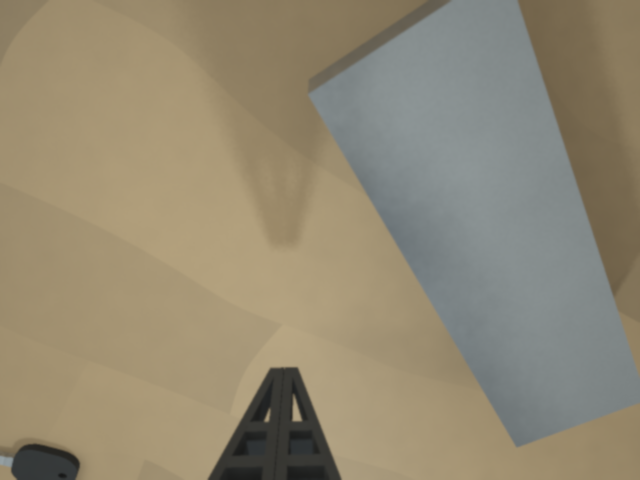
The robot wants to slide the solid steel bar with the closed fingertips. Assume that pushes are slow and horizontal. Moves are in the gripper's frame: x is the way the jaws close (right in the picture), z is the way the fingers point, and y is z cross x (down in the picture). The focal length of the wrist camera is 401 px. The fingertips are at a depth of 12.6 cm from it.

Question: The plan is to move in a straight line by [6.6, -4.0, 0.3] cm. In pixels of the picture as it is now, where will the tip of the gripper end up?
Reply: [522, 261]

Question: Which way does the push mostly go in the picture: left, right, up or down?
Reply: right

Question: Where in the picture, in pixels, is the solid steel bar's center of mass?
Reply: [490, 252]

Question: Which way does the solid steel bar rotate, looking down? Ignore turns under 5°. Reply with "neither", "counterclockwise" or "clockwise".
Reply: neither
